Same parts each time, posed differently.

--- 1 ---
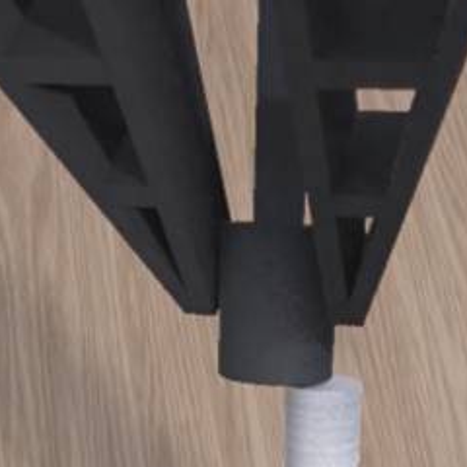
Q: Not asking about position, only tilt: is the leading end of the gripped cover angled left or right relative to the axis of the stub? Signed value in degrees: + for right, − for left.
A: -1.4
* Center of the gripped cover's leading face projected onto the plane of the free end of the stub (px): (275, 379)

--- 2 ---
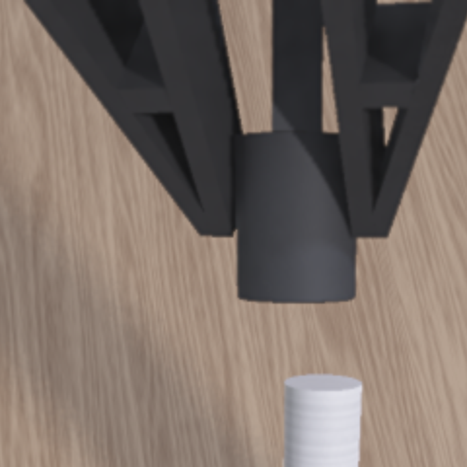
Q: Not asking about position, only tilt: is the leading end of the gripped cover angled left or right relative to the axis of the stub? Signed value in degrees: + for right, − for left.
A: 0.8
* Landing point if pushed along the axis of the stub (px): (295, 380)

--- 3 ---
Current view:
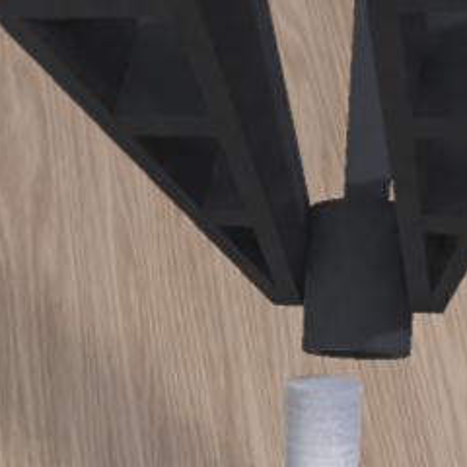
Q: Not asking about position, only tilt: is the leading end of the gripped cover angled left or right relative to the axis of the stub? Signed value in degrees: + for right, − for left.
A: -1.4
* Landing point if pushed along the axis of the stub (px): (355, 370)

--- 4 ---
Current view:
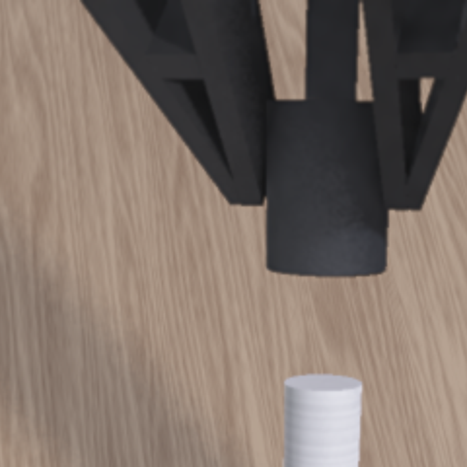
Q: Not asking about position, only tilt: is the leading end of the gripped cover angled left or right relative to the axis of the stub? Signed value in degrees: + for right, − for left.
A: 0.0
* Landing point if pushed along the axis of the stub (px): (323, 382)

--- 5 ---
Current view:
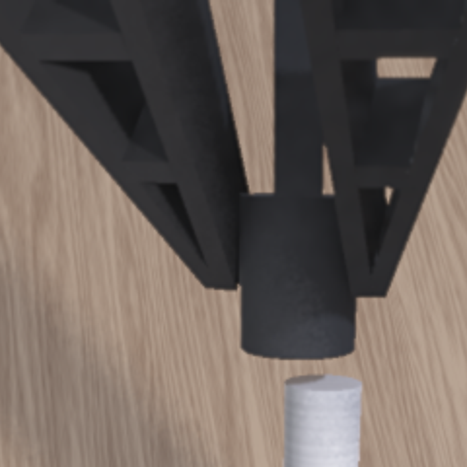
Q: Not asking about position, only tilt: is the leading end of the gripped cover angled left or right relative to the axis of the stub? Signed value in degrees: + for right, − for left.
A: 0.2
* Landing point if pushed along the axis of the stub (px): (297, 378)

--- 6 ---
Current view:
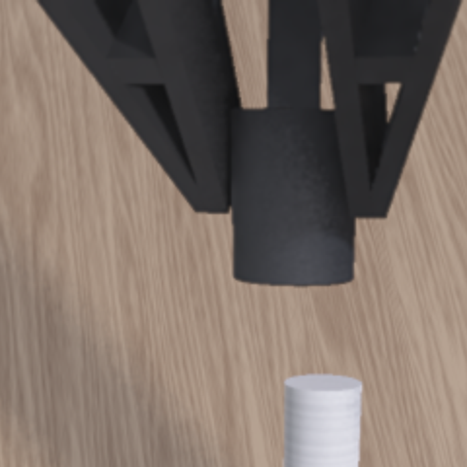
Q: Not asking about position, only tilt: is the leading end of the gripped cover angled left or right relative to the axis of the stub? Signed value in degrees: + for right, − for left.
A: 0.0
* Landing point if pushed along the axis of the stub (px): (291, 384)

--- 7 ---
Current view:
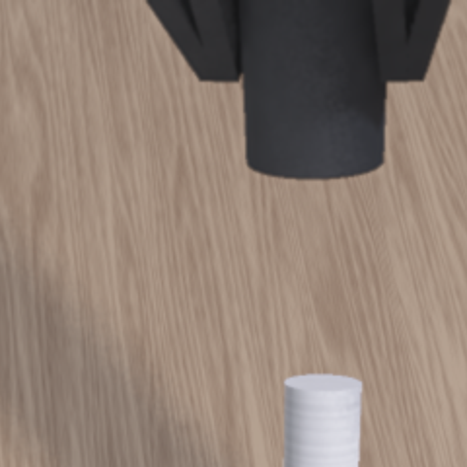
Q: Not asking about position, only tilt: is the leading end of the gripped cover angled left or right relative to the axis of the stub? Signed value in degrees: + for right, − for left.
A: 1.4
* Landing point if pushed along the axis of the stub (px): (309, 403)

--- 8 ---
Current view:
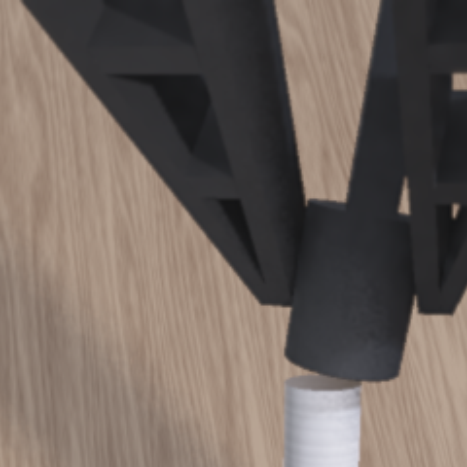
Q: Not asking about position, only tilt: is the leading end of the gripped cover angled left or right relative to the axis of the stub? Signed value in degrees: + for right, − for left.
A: -8.4
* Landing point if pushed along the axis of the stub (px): (340, 385)
